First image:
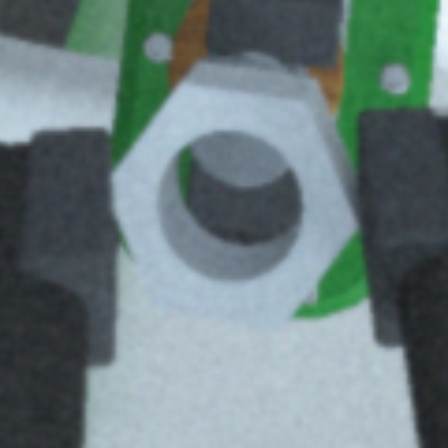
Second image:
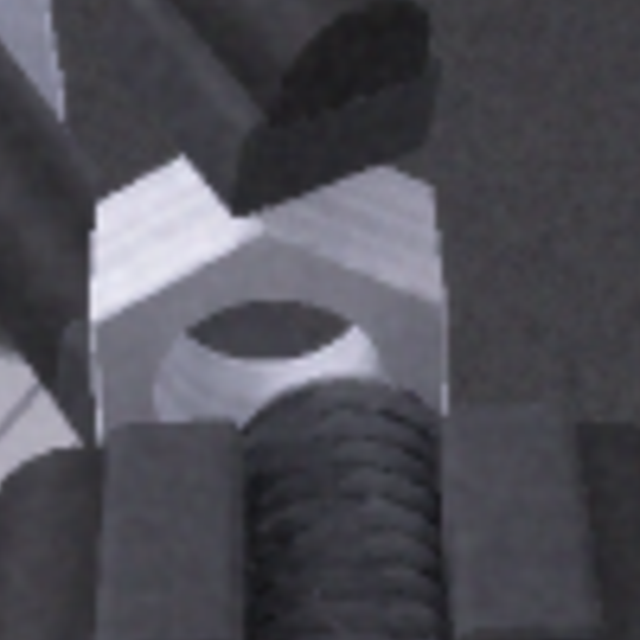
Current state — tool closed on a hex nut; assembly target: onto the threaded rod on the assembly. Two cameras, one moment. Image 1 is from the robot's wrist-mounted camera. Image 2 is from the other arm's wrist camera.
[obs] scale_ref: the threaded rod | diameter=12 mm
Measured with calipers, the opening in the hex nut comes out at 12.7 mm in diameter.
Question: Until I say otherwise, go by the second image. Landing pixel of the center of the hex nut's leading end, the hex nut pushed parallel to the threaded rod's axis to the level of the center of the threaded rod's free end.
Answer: [271, 444]
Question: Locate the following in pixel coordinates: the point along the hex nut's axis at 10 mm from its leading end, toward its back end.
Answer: [268, 276]
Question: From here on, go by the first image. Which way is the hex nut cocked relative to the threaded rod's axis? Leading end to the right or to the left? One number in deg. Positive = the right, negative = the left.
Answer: 4.6
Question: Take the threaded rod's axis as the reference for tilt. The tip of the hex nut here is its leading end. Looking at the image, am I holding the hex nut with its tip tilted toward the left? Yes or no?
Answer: No
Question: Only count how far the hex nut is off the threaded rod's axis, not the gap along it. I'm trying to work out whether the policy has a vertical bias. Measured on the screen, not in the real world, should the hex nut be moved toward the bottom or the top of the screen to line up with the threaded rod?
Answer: Top
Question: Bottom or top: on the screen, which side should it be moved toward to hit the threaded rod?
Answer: top
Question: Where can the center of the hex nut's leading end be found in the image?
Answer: [245, 174]
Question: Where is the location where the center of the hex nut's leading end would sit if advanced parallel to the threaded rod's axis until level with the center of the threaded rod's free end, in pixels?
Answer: [246, 164]
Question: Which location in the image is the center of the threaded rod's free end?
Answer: [245, 124]
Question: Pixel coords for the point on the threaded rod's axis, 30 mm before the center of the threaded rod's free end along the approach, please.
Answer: [226, 214]
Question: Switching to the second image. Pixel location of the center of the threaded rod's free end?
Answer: [340, 449]
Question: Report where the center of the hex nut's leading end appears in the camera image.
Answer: [271, 394]
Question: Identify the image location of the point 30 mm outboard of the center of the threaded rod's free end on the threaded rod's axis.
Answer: [327, 87]
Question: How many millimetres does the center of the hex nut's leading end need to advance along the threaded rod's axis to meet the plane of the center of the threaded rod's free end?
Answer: 3.6 mm
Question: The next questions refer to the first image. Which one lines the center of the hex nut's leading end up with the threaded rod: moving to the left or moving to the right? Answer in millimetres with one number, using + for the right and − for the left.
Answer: -0.2
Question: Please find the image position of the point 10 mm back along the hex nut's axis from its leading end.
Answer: [230, 205]
